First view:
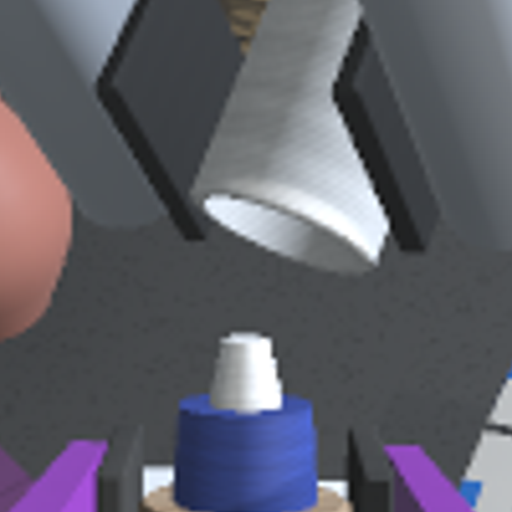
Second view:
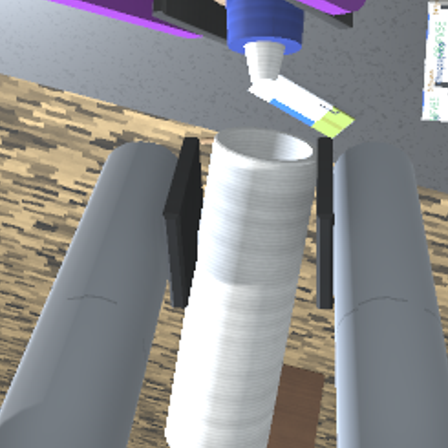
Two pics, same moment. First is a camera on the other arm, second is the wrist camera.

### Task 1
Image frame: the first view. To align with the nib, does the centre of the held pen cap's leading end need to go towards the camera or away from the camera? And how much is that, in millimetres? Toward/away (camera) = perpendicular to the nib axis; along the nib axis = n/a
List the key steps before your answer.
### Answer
The first view: leading end at [280, 233], nib at [246, 339]
The second view: leading end at [268, 143], nib at [264, 82]
Let g be the gap along the axis, d the offset away from the first view's camera, and s the offset to the right in the first view
s ≈ 2.7 mm
In the first view it looks 8.7 mm out along the axis: 0.99 g + 0.14 d = 8.7
In the second view it looks 0.8 mm across the axis (right is positive): 0.53 d - 0.85 s = 0.8
Solving: g = 8.0 mm, d = 5.8 mm
So: towards, 5.8 mm
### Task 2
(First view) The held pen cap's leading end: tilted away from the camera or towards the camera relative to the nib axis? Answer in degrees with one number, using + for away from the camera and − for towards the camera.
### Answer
-18
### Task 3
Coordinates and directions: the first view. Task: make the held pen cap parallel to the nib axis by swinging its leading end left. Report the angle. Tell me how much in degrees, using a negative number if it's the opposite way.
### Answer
-21
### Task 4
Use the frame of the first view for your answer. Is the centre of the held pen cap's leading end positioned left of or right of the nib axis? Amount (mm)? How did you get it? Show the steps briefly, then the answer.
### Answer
Leading end at [280, 233], nib at [246, 339]
Gap along the axis ≈ 7.9 mm
Pushed straight on, it lands at [279, 329]
Its miss has a component of 33.0 px right
Scale that way ≈ 12.15 px/mm
Offset = 33.0 / 12.15 = 2.7 mm
So: right, 2.7 mm
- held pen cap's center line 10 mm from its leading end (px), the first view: [324, 123]
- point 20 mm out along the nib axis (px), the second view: [261, 223]
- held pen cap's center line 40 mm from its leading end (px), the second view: [225, 385]
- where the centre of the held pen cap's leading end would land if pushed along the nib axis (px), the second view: [269, 91]
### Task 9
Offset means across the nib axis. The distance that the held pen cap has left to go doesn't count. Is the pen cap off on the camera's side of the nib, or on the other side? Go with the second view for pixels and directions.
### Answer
the other side
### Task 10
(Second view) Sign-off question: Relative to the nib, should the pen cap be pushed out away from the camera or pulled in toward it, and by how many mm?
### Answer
In toward the camera, 6.5 mm
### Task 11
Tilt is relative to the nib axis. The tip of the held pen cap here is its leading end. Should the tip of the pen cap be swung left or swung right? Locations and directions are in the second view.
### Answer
It should be swung left.
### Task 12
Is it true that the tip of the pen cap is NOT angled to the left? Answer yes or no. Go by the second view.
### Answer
yes
